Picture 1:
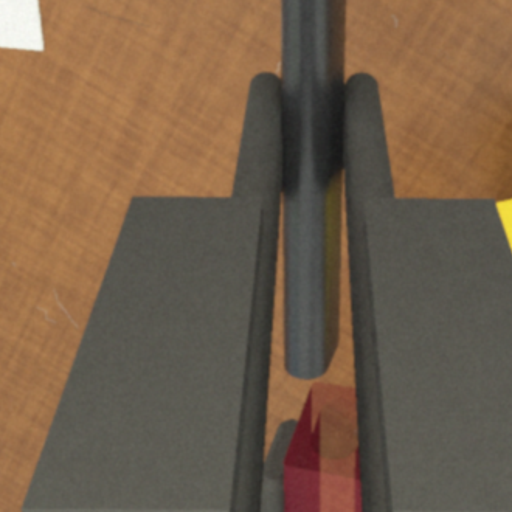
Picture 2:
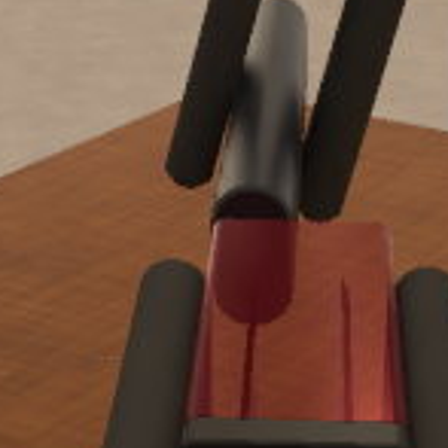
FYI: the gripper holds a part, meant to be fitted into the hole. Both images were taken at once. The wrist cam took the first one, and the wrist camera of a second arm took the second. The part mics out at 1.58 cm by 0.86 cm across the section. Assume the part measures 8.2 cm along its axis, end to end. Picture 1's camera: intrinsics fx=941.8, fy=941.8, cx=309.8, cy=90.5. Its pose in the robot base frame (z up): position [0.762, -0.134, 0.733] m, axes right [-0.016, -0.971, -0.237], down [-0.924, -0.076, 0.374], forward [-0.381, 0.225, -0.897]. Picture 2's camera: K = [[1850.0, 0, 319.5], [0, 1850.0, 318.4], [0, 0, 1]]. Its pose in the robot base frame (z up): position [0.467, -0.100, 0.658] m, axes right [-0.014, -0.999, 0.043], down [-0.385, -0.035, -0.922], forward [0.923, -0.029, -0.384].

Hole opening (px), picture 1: (338, 427)
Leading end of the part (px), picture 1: (312, 354)
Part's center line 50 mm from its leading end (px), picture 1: (313, 117)
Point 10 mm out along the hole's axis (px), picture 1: (338, 388)
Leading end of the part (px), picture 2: (252, 258)
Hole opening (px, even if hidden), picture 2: (298, 337)
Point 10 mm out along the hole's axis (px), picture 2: (300, 295)
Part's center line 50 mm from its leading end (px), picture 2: (270, 114)
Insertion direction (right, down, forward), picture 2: [0.00, 0.41, -0.91]
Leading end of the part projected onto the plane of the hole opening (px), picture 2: (245, 329)
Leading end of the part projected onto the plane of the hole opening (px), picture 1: (312, 425)
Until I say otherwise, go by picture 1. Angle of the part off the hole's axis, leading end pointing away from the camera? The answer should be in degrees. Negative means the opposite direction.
-0.5
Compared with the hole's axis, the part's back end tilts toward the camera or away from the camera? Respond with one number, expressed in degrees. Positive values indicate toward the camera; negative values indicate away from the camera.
-0.5
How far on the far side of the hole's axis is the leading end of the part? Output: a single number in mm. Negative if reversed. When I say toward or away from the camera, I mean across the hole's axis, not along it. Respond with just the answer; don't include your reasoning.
1
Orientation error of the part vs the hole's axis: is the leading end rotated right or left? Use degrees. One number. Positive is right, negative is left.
-0.8
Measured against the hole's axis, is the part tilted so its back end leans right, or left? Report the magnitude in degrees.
Right, 0.8°
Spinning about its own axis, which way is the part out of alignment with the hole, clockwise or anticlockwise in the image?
It's out clockwise.
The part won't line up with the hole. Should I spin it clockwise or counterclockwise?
Spin it 2.1° counterclockwise.
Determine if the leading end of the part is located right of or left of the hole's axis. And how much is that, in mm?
Left, 5 mm
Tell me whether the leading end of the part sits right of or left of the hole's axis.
Left
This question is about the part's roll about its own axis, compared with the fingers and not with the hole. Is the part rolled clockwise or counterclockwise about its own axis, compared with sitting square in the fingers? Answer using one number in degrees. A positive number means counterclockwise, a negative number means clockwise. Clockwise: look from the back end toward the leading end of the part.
-16.2
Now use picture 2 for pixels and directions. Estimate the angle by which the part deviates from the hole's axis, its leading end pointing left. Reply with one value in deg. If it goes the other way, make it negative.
0.6
